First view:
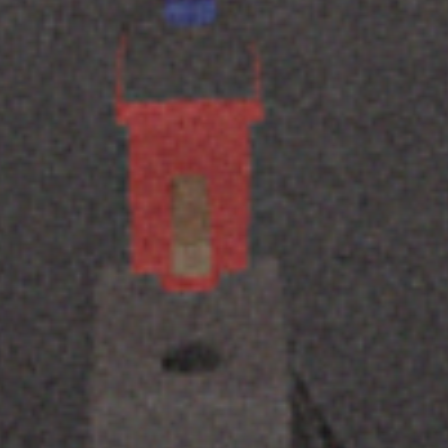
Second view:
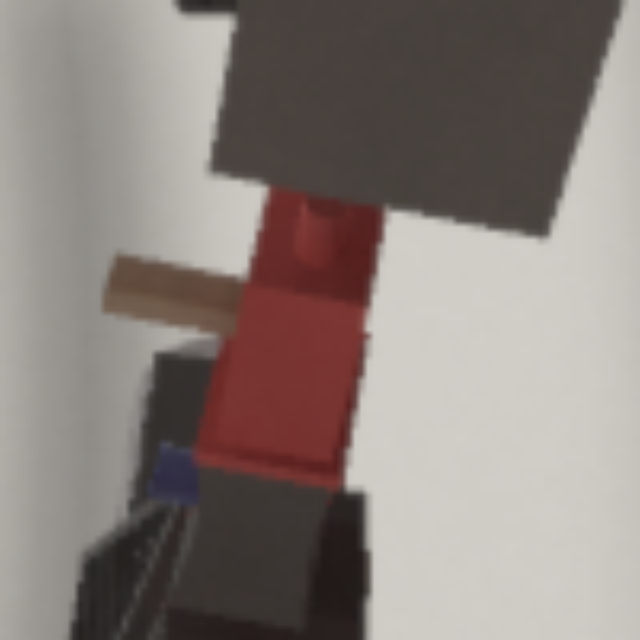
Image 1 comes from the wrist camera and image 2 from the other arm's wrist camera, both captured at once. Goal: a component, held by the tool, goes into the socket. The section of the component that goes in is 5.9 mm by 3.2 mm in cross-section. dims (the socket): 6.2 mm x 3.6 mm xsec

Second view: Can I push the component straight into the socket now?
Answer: No. Swing the component's tail end 2 degrees toward the viewer, pivoting on its tip. Shift the component 1.7 mm to the left. Then push it straight in.
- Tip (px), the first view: [188, 280]
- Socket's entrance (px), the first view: [192, 357]
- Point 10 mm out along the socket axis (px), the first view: [188, 276]
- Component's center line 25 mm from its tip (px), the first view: [188, 61]
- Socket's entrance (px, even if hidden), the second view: [323, 93]
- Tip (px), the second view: [331, 185]
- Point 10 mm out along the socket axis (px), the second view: [300, 200]
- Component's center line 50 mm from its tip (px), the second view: [239, 595]
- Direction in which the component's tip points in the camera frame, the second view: [0.22, -0.74, -0.64]
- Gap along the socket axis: 8.0 mm
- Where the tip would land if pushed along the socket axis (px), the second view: [351, 99]
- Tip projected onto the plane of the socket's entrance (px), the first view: [192, 343]
